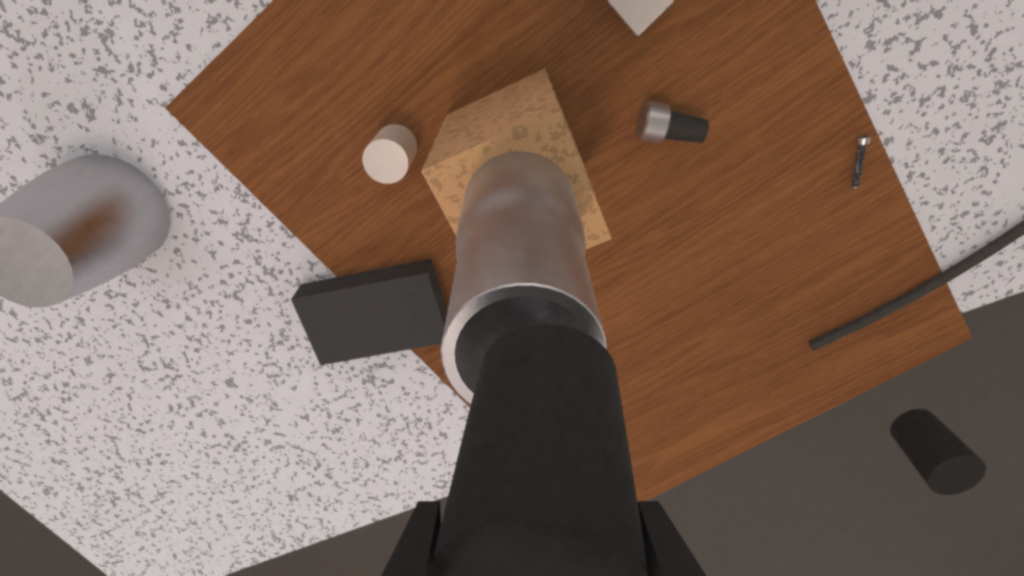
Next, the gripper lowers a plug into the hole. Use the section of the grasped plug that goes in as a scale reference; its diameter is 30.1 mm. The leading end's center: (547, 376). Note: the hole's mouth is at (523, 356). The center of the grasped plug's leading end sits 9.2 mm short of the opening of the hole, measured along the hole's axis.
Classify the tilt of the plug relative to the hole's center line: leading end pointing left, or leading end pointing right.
right
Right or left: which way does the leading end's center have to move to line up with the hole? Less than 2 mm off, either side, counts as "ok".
left
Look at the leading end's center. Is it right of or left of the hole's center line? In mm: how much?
right, 4.8 mm
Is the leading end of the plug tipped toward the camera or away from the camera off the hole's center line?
toward
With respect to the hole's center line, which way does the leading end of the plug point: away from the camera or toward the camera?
toward
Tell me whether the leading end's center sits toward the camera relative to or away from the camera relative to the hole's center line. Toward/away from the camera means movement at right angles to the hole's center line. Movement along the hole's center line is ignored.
toward
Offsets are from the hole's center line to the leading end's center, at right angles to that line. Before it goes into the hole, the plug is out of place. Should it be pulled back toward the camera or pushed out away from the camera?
Pushed out
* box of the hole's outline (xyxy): [454, 296, 593, 411]
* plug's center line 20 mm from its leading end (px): (544, 456)
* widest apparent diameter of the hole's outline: 139 px
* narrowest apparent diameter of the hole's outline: 114 px
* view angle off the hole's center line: 35°
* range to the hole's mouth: 13.0 cm
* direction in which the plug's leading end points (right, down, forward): [0.08, -0.58, 0.81]
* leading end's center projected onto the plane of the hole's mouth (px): (545, 351)
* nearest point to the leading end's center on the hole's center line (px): (524, 382)
